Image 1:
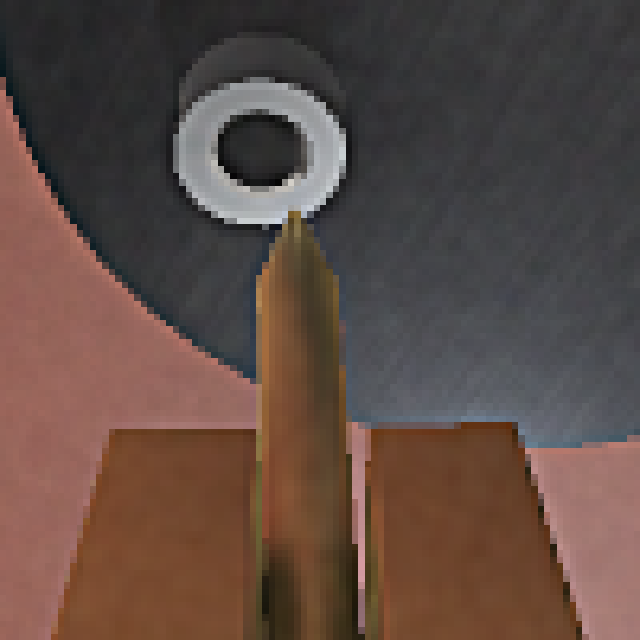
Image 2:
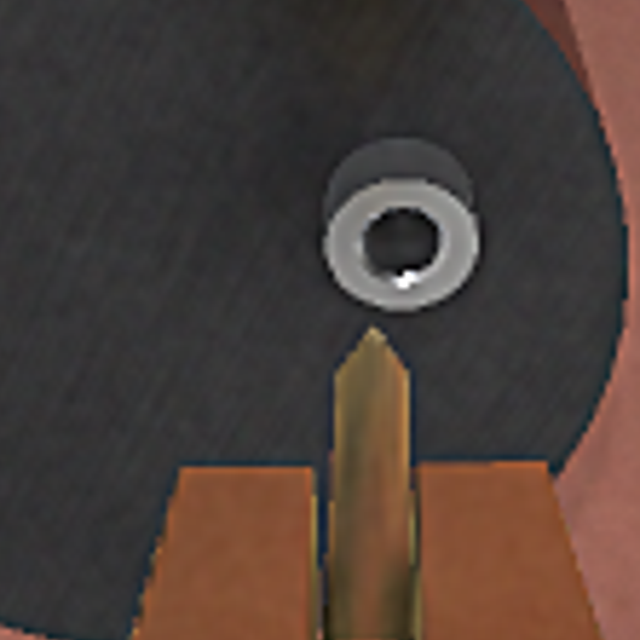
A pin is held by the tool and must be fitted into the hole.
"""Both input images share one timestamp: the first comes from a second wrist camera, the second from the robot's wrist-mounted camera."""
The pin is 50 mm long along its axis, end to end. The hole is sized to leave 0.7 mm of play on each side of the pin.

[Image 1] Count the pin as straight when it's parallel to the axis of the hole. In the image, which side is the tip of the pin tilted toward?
Left

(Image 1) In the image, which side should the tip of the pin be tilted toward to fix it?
Right

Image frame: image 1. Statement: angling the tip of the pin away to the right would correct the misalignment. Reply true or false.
true

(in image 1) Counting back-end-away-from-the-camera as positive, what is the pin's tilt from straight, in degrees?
6 degrees

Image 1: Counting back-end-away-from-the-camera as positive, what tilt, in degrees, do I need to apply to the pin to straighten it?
-6 degrees

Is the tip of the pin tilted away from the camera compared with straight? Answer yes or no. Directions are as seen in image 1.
no

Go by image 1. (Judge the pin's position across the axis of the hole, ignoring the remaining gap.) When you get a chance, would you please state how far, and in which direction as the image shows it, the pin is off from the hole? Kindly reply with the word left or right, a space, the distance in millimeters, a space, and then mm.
right 3 mm

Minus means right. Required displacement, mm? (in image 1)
3 mm

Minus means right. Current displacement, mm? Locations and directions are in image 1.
-3 mm

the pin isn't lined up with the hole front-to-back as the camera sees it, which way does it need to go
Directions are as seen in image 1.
back, away from the camera

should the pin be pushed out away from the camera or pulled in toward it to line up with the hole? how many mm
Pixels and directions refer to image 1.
pushed out away from the camera, 2 mm
